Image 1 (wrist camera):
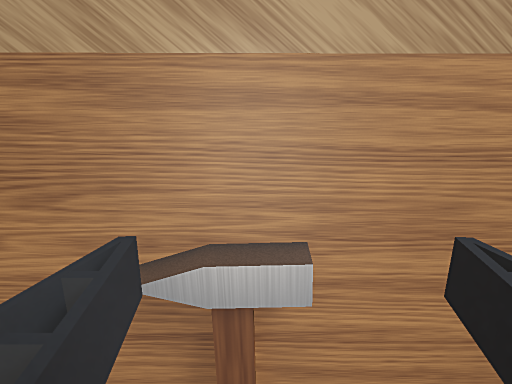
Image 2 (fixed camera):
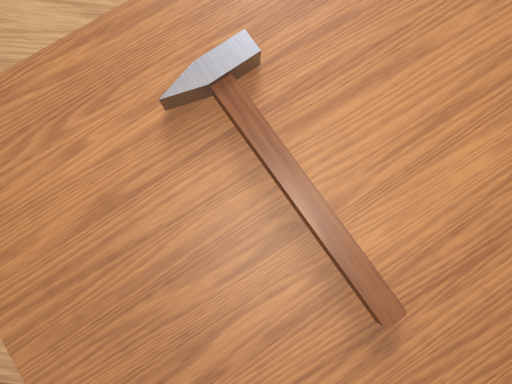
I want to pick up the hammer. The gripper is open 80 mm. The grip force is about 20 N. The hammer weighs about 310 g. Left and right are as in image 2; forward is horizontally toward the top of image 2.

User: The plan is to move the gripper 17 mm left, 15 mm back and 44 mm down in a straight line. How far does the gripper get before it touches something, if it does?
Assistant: All the way
